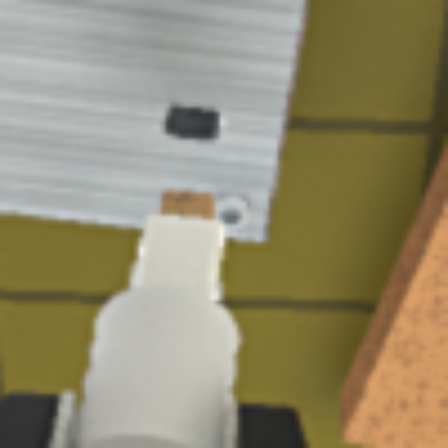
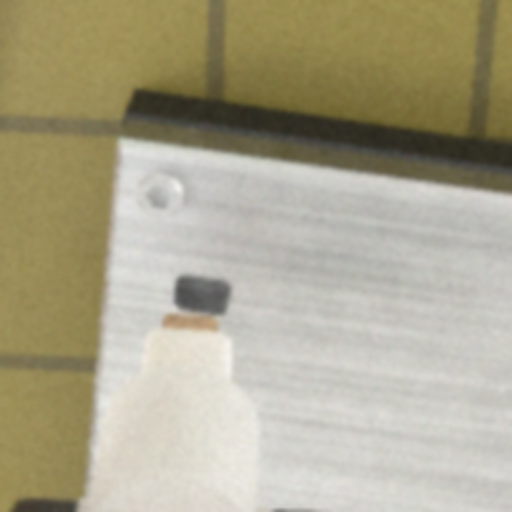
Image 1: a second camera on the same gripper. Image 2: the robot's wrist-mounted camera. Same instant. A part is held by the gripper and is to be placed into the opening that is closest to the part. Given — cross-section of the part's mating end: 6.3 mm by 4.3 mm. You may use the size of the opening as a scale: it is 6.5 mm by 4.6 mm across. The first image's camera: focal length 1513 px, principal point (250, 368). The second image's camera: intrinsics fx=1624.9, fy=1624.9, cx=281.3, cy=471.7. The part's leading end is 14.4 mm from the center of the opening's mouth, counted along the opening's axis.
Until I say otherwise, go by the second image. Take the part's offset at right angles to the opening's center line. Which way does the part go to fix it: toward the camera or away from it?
Away from the camera, 1.5 mm.
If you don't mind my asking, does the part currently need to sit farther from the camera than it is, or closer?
farther
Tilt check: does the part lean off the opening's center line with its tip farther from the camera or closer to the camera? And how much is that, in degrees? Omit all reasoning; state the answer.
0°
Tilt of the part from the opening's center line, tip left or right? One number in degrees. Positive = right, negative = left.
-3
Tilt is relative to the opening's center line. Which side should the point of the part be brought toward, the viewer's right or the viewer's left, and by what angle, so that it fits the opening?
The viewer's right, 3°
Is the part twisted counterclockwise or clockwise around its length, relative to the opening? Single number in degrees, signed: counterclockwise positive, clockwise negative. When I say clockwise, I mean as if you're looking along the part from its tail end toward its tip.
3
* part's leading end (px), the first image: (188, 205)
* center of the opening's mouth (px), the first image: (192, 124)
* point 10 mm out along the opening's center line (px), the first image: (188, 172)
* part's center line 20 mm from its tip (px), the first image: (170, 314)
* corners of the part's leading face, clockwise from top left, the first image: (162, 187), (216, 192), (214, 222), (161, 217)
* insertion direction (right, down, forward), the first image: [0.02, -0.68, 0.74]
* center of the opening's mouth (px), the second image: (202, 296)
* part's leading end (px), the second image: (190, 331)
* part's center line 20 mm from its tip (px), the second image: (182, 412)
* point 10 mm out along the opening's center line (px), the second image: (194, 329)
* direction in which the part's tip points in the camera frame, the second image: [-0.01, -0.48, 0.88]
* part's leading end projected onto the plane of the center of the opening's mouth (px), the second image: (200, 283)
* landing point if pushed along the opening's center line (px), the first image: (194, 135)
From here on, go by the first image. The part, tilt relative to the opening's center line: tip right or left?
right
